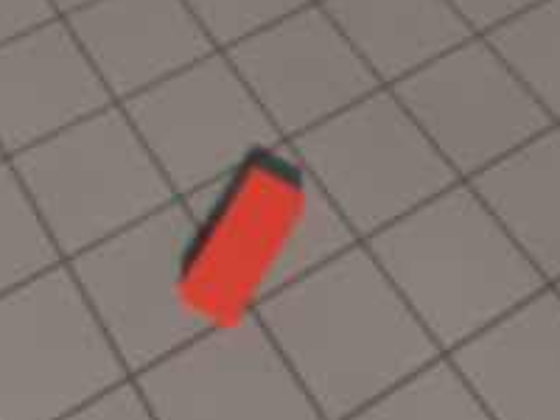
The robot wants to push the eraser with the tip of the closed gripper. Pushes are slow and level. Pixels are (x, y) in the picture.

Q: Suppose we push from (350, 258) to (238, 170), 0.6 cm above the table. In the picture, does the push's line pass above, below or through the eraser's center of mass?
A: Above it

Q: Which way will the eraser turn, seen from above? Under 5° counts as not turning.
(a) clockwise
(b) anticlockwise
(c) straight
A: b
